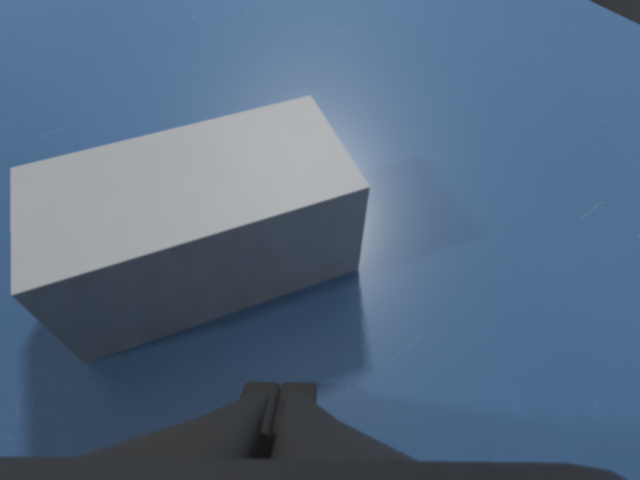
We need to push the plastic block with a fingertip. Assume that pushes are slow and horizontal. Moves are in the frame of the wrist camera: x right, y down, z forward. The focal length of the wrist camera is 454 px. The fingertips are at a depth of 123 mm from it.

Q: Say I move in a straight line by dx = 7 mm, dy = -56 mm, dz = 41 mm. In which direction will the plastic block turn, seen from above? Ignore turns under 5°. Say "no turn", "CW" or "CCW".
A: CCW
